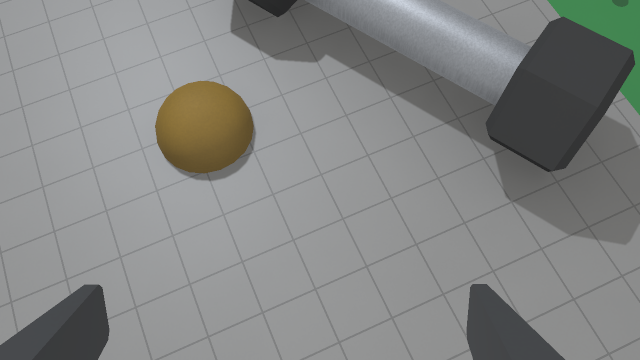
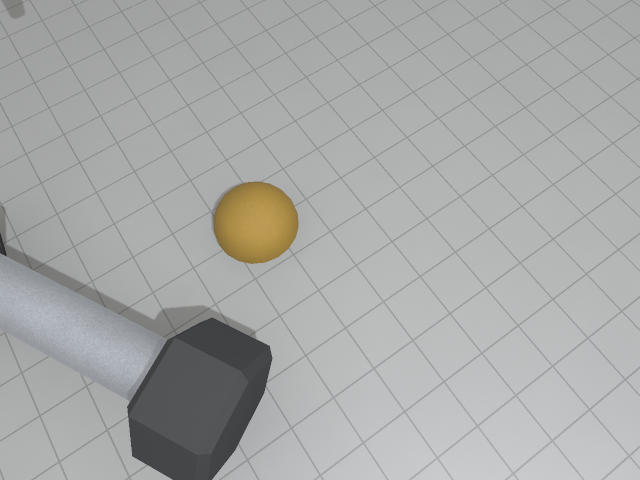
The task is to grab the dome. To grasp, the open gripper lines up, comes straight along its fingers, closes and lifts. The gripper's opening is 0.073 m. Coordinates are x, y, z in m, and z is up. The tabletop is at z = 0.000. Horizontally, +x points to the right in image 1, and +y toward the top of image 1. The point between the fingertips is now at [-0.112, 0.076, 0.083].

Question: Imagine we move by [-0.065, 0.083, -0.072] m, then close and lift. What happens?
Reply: A finger hits the dome on the way in.

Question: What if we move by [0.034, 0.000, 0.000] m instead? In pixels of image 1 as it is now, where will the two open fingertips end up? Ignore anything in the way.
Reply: [272, 308] and [639, 308]

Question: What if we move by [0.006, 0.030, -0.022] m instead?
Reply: [178, 209] and [461, 208]

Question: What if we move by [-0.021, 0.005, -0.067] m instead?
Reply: [120, 340] and [353, 341]

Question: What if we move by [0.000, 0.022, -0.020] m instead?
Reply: [148, 237] and [441, 237]

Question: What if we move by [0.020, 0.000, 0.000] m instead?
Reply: [204, 308] and [570, 308]

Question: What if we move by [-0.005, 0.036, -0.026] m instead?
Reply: [143, 197] and [413, 196]
